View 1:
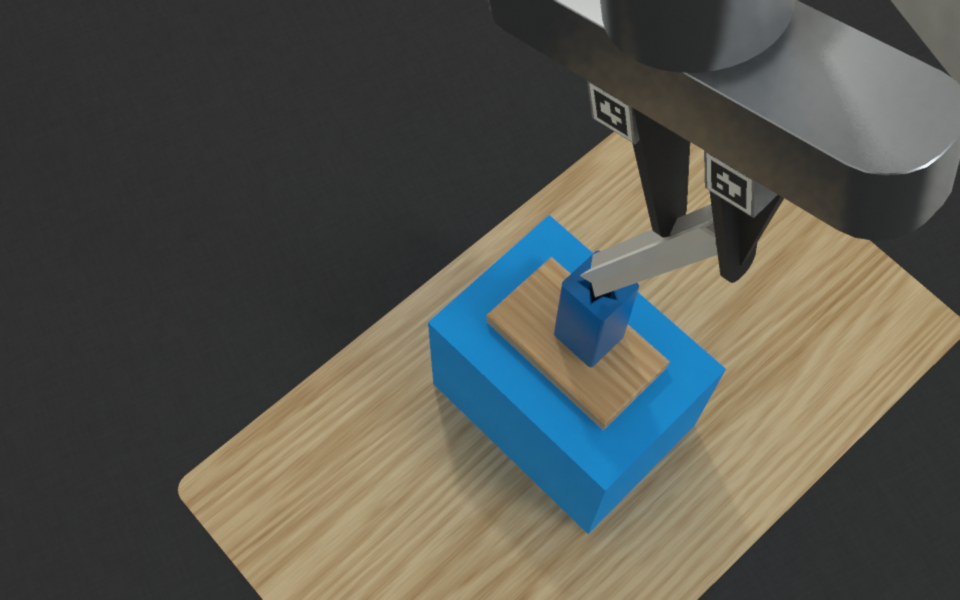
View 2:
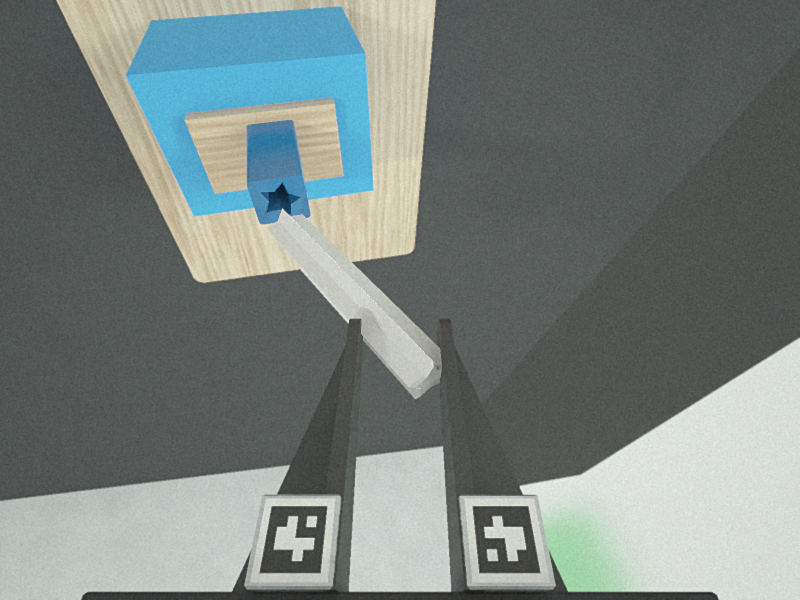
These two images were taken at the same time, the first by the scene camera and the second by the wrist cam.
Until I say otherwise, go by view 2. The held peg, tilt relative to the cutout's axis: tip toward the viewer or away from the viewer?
away

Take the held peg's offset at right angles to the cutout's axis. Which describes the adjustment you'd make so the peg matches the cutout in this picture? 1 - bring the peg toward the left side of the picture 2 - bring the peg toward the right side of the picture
1

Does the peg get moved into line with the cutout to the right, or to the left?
left

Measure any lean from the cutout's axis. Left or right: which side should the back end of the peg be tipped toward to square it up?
Left

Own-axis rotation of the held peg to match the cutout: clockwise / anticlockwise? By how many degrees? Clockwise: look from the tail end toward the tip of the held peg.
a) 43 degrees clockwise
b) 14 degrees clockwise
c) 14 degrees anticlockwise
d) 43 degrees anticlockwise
b

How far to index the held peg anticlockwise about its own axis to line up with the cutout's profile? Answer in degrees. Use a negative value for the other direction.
-14

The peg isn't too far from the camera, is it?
Yes, it is.

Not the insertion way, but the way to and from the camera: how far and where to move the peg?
3.0 mm closer to the camera
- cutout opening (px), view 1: (600, 284)
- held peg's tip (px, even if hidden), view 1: (599, 276)
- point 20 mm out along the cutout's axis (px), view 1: (605, 262)
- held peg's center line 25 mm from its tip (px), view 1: (627, 265)
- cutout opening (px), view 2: (280, 201)
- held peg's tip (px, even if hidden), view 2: (284, 225)
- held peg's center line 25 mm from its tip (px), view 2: (314, 256)
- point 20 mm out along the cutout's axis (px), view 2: (283, 230)
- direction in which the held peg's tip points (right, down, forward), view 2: [-0.61, -0.58, 0.53]
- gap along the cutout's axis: 13.1 mm
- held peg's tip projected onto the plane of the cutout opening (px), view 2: (283, 206)
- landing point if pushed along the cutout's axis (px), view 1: (596, 290)
